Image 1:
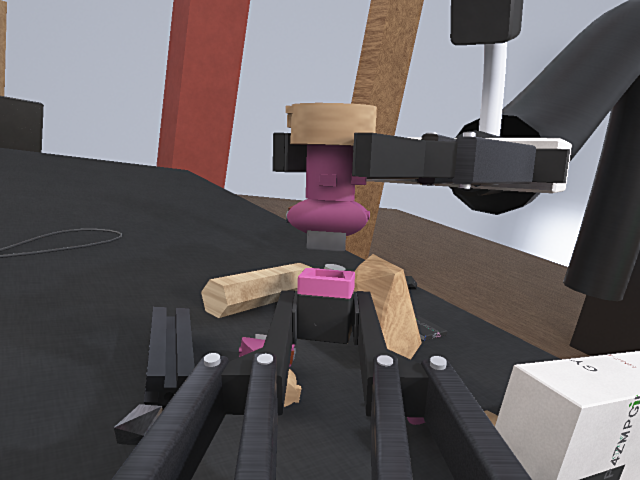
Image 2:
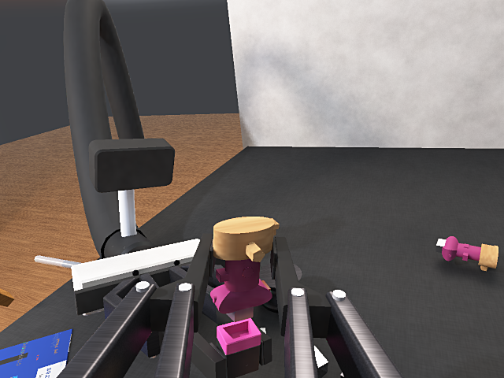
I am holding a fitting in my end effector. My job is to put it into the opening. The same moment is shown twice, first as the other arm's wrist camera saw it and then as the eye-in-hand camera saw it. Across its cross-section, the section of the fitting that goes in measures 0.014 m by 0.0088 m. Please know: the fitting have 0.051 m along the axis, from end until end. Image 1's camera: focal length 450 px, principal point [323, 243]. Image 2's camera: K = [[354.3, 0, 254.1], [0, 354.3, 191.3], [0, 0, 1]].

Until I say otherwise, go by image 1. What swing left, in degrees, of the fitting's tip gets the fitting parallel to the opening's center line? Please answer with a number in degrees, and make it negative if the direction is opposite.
0

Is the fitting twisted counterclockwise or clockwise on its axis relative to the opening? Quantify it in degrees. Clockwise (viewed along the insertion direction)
0°

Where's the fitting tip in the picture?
[327, 248]

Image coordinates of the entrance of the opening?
[327, 273]

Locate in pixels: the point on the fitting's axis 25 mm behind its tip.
[330, 179]

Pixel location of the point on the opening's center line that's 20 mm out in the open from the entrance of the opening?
[329, 220]

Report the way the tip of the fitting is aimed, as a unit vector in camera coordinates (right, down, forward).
[-0.04, 0.98, 0.18]

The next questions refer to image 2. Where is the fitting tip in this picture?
[240, 314]

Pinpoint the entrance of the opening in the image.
[239, 330]

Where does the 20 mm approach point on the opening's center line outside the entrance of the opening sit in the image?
[240, 297]

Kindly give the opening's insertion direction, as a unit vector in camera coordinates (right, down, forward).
[-0.06, 0.94, 0.34]

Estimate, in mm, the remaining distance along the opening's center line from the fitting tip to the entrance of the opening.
10 mm

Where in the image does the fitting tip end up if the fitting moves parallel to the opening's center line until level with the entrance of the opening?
[239, 329]

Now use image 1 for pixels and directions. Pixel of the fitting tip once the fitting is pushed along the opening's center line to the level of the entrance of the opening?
[326, 273]
